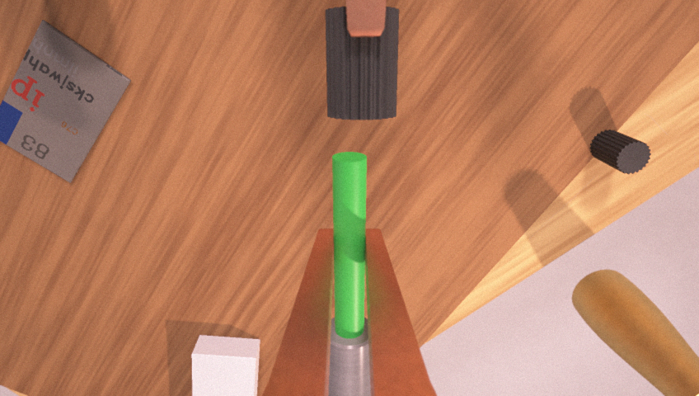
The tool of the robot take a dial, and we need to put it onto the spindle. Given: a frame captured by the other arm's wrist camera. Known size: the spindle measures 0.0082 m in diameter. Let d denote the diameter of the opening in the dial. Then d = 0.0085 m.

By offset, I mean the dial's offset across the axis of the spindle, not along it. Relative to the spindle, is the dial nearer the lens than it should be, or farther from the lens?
Farther
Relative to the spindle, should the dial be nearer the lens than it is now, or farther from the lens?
Nearer
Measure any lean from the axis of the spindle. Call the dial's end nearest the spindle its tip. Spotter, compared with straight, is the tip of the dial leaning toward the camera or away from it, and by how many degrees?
Toward the camera, 5.7°
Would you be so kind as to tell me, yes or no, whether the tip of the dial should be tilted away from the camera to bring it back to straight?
Yes
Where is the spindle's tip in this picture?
(349, 156)
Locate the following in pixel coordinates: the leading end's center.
(361, 115)
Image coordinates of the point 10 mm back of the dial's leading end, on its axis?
(361, 73)
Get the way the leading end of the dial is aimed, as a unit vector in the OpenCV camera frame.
[0.00, 0.95, 0.30]
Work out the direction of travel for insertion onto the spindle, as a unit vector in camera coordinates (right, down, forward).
[0.00, 0.92, 0.39]
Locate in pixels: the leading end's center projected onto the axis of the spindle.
(349, 122)
